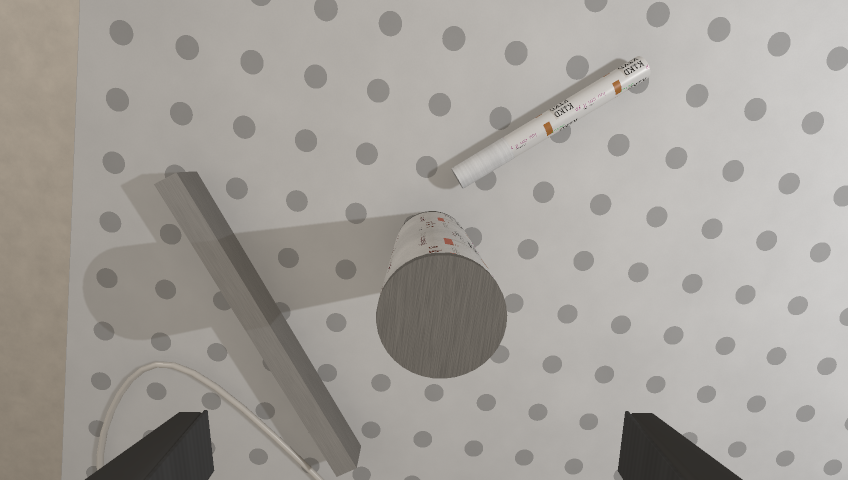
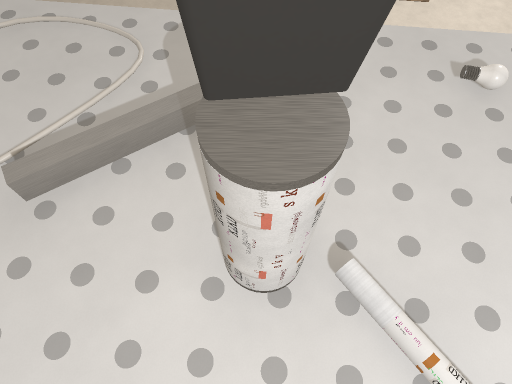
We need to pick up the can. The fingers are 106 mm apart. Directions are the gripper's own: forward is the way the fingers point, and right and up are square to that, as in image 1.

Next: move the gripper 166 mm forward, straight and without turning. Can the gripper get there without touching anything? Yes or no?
No

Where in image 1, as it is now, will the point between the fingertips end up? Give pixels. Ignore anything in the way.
(418, 268)

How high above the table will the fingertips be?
28 mm
